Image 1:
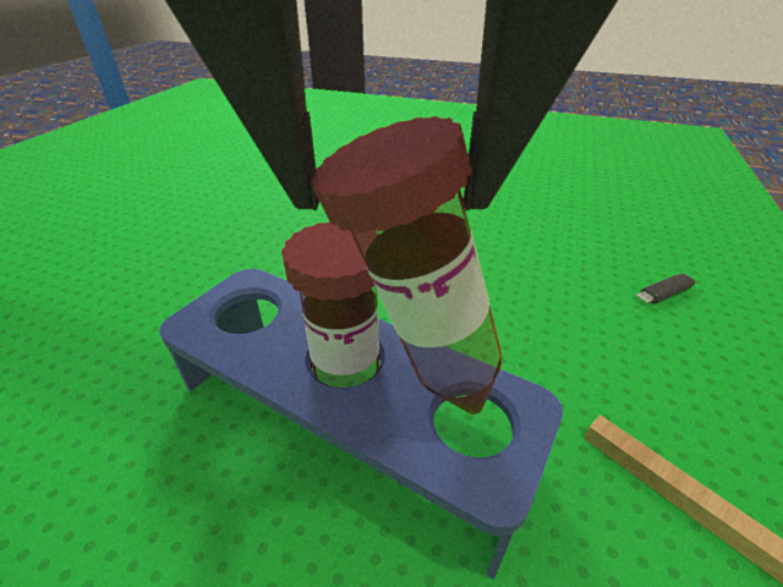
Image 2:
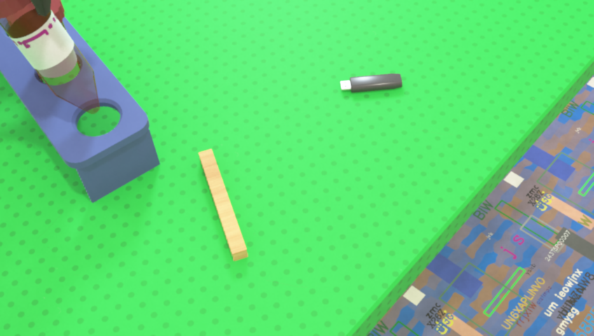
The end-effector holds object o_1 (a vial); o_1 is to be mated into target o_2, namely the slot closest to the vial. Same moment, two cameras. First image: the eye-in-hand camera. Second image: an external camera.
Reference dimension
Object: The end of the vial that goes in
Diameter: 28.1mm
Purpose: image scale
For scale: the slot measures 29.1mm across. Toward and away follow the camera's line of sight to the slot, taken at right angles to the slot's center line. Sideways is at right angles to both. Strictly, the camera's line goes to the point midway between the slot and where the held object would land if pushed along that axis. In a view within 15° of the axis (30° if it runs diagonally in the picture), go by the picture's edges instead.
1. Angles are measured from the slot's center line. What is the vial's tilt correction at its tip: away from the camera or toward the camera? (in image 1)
The tip needs 6° toward the camera.

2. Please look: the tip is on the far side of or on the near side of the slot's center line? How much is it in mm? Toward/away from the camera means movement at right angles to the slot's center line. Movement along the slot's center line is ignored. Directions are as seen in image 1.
0.8 mm to the far side

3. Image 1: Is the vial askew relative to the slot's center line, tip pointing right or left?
right

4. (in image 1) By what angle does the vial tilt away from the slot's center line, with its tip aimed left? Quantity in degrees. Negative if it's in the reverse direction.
-18

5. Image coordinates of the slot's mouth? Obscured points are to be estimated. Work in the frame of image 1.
(474, 417)

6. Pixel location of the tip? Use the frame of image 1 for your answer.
(474, 405)

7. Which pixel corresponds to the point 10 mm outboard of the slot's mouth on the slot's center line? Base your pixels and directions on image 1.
(477, 400)

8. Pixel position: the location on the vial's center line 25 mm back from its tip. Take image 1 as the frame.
(458, 361)

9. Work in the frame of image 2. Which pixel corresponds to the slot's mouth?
(96, 117)

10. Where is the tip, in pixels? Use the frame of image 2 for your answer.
(94, 110)

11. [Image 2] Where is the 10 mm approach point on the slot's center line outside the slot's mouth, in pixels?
(92, 106)

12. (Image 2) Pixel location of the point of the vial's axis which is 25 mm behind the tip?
(73, 81)

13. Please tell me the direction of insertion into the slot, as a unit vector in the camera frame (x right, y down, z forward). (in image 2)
[0.05, 0.60, 0.80]

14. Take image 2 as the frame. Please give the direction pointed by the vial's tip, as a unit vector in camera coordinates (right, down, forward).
[0.34, 0.65, 0.68]

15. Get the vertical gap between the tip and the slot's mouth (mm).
5.4

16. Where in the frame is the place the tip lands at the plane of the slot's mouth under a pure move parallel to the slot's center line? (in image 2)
(97, 115)

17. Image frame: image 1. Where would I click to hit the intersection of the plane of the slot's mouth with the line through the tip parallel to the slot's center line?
(472, 414)
